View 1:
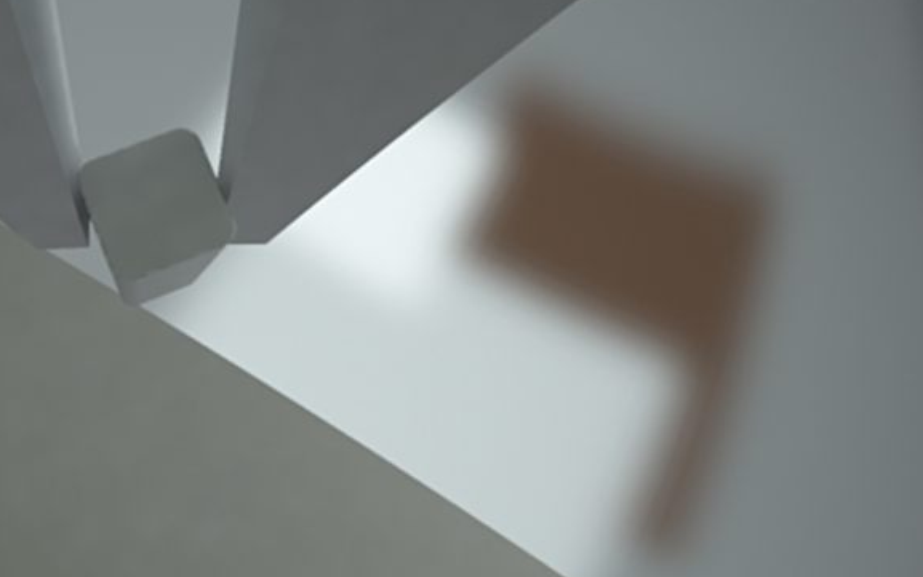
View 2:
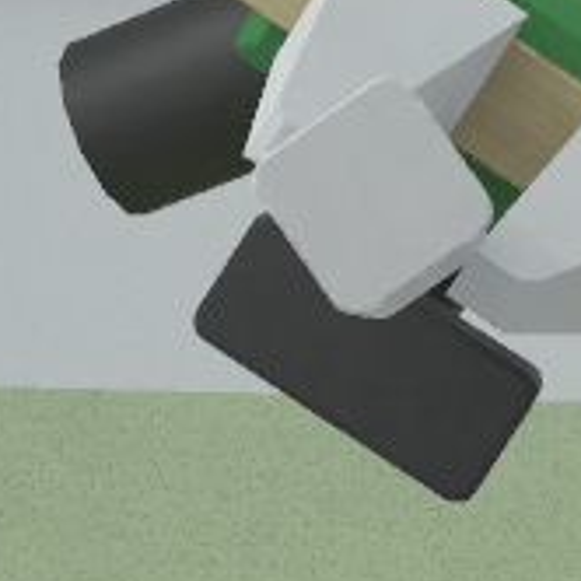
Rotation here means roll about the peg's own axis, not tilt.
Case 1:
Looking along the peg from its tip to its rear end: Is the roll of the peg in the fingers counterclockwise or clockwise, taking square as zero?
clockwise
